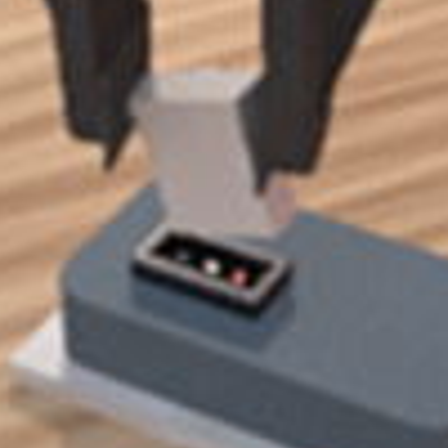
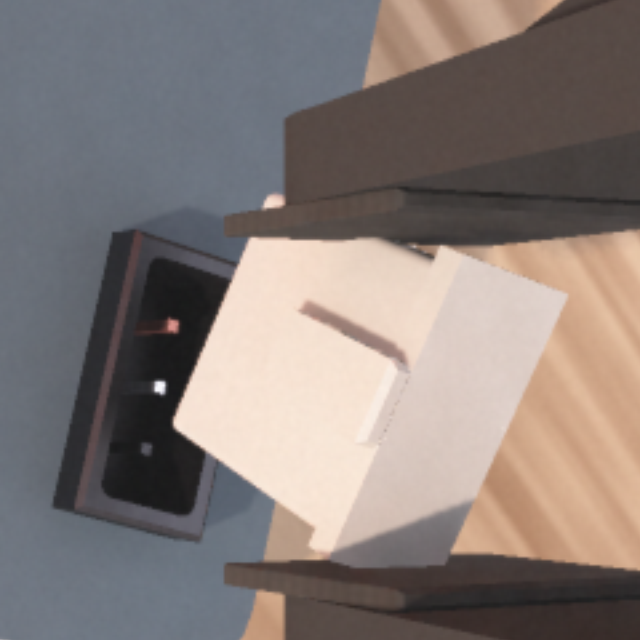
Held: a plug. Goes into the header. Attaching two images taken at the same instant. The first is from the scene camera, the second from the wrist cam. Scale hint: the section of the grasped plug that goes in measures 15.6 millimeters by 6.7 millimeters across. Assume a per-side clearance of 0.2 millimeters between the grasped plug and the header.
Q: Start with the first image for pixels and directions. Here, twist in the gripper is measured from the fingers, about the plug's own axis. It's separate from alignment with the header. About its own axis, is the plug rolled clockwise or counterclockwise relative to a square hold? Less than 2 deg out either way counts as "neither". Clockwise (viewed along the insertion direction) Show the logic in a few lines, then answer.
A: Across its leading end, its midline runs from [186, 219] to [288, 224]
Square in the fingers, that would run from [179, 228] to [294, 215]
So it's rolled about 16° clockwise
Final answer: Clockwise
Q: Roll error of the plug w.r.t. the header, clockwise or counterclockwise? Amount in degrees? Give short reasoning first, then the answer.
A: Across its leading end, its midline runs from [186, 219] to [288, 224]
Matched to the header, that would run from [185, 219] to [288, 223]
So it's rolled about 1° clockwise
Final answer: Clockwise, 1 deg
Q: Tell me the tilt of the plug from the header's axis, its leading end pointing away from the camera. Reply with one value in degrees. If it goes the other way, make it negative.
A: -8
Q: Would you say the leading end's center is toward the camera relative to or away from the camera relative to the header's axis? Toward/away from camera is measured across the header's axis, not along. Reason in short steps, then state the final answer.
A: The first image: leading end at [236, 221], header at [210, 258]
The second image: leading end at [261, 324], header at [171, 387]
Let g be the gap along the axis, d the offset away from the first image's camera, and s the offset to the right in the first image
s ≈ 3.2 mm
In the first image it looks 4.7 mm out along the axis: 0.79 g + 0.61 d = 4.7
In the second image it looks 5.5 mm out along the axis: 0.52 g - 0.83 d - 0.21 s = 5.5
Solving: g = 7.9 mm, d = -2.5 mm
Final answer: Toward
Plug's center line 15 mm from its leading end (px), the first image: [202, 118]
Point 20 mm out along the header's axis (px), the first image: [210, 130]
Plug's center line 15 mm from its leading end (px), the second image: [398, 400]
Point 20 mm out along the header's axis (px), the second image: [363, 383]
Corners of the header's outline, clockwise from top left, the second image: [151, 253], [242, 283], [191, 519], [98, 494]
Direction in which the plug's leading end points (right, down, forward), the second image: [-0.31, -0.31, 0.90]
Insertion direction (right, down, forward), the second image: [-0.39, 0.00, 0.92]
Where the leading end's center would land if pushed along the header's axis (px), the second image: [192, 329]
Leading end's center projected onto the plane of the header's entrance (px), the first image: [235, 270]
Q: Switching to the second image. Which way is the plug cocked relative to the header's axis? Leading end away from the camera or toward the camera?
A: Away
